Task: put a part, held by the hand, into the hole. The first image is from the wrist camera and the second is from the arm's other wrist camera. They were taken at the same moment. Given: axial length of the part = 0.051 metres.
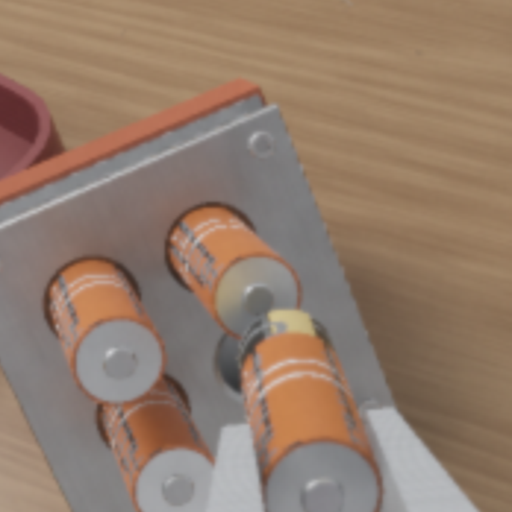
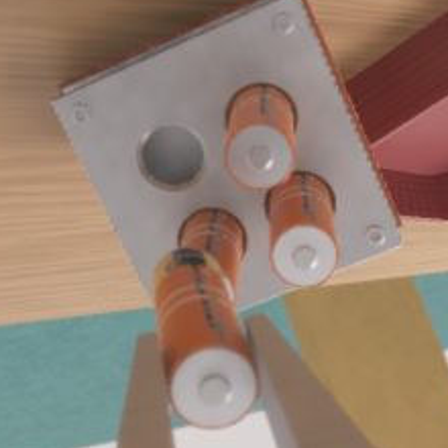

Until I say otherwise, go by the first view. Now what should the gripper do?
Tilt the part's back end 9° right, pivoting on its tip. Shift the part 6.1 mm right and 14.5 mm down in the image. Then push it straight in.
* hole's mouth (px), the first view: (259, 360)
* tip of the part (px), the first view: (285, 354)
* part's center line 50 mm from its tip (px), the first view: (321, 495)
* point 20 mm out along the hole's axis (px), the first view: (286, 394)
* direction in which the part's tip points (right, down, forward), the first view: [-0.10, -0.24, 0.97]
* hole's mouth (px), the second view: (172, 157)
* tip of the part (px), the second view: (186, 281)
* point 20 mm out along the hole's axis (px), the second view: (163, 180)
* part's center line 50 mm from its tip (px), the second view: (214, 388)
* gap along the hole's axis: 43.5 mm
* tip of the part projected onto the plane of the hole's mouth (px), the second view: (201, 214)
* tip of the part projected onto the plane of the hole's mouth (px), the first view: (225, 285)
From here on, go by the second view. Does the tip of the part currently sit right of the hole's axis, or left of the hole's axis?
right
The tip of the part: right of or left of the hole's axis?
right
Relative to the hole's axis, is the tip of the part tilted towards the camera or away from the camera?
away
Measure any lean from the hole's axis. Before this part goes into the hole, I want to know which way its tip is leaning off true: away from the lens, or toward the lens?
Away from the lens
